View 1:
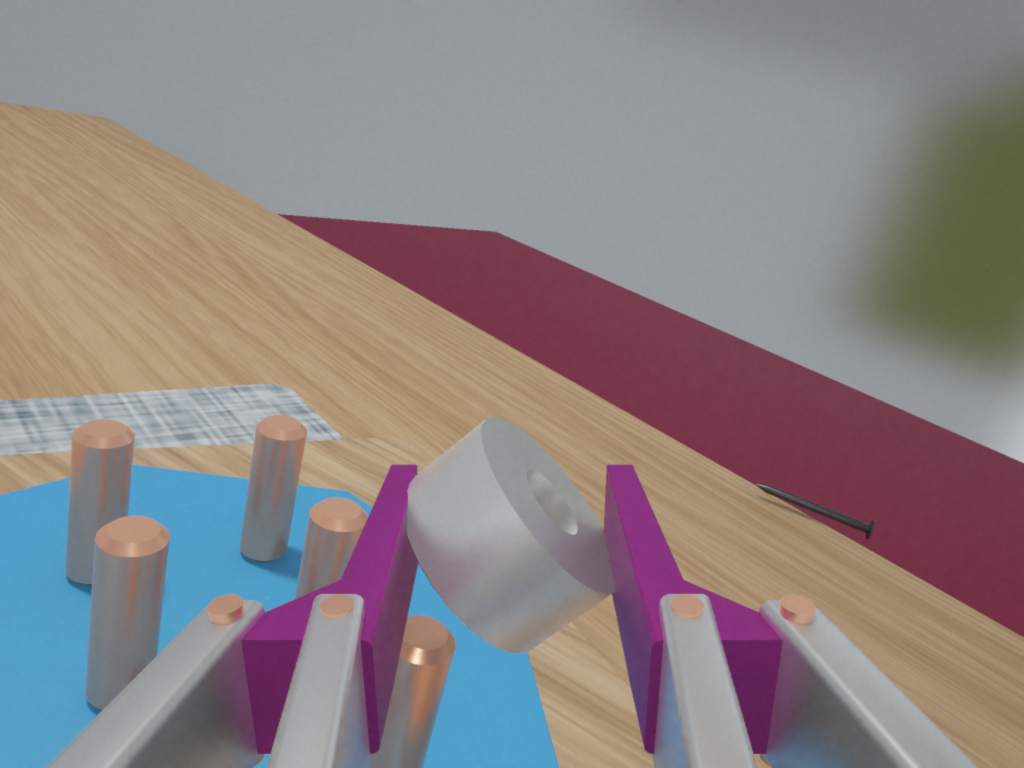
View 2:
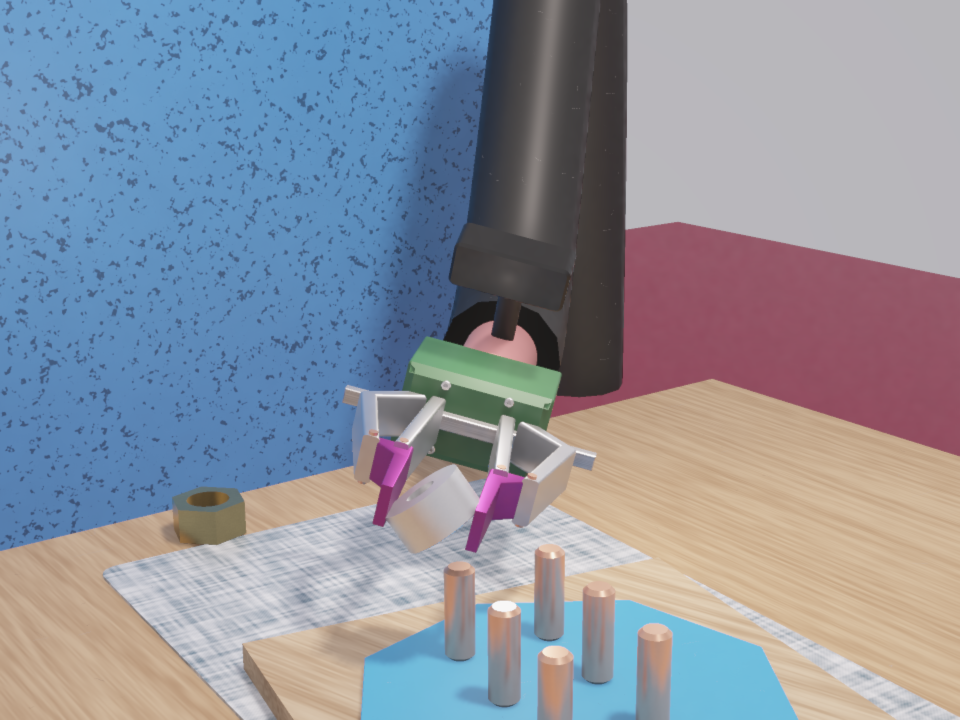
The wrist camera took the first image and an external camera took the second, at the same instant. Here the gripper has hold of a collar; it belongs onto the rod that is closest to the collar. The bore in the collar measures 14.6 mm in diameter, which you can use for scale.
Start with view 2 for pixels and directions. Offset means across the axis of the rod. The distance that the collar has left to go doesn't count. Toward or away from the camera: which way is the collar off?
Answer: Away from the camera
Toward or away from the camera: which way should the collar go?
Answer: Toward the camera
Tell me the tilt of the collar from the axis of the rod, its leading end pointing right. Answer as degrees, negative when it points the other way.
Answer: 34
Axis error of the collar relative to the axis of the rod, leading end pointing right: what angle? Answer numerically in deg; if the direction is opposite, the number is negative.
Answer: 34
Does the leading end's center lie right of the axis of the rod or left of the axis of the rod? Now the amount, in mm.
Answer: left, 5.9 mm
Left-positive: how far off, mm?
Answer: 5.9 mm
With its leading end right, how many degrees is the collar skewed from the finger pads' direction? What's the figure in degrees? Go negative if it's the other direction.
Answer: 49
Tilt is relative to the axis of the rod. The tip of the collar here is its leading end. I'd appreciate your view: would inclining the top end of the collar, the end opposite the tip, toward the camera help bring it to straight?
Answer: Yes
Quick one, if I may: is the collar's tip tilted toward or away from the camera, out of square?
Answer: Toward
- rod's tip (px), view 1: (423, 631)
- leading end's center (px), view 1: (473, 560)
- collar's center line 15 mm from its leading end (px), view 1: (532, 516)
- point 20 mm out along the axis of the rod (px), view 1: (444, 548)
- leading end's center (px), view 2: (445, 526)
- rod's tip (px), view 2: (459, 566)
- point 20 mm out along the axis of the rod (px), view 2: (458, 524)
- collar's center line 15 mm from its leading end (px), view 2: (426, 499)
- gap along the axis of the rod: 18.6 mm
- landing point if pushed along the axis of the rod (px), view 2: (446, 565)
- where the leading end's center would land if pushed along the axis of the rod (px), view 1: (452, 638)
